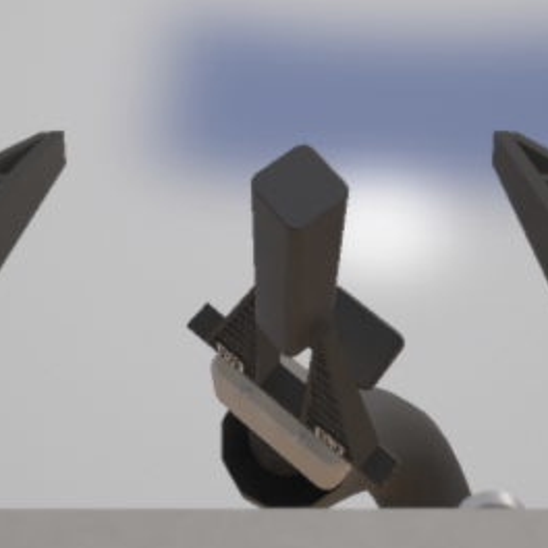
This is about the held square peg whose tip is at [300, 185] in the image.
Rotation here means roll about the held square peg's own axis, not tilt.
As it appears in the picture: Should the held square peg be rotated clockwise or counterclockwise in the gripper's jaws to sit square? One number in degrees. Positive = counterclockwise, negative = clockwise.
11
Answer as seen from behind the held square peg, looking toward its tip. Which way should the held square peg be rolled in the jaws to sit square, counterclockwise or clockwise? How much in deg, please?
clockwise, 11°
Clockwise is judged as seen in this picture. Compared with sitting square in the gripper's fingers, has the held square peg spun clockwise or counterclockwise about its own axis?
clockwise
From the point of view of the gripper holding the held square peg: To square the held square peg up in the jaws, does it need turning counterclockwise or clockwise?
clockwise
